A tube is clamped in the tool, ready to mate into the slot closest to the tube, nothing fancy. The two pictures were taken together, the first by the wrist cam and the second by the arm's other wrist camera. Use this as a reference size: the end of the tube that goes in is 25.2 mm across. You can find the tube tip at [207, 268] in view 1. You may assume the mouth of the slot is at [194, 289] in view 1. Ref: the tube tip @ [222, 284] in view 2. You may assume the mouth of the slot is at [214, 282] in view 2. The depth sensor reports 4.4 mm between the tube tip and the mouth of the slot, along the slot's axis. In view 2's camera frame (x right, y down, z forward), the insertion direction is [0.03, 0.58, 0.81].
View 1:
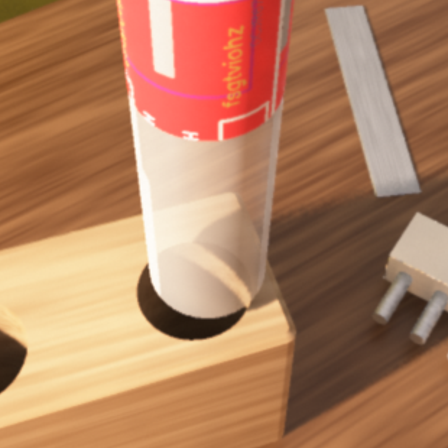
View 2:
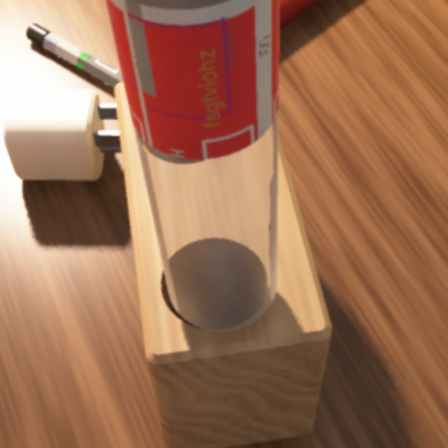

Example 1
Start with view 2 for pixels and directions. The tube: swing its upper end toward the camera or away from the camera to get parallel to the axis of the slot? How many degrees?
away, 1 degree

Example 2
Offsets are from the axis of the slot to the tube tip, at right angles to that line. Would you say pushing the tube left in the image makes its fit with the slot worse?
No

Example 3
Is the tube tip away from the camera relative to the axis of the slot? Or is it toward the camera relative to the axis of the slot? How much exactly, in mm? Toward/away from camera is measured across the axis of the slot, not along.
toward, 3.5 mm

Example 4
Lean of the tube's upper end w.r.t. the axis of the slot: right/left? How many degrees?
left, 2 degrees
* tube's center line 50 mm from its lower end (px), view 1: [207, 122]
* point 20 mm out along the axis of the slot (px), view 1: [190, 238]
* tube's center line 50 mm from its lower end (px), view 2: [208, 142]
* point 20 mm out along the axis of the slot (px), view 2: [212, 233]
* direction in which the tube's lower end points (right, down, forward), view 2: [0.07, 0.56, 0.82]
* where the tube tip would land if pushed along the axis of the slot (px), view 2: [222, 294]
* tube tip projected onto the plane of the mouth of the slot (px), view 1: [208, 279]

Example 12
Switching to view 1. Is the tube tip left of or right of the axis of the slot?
right
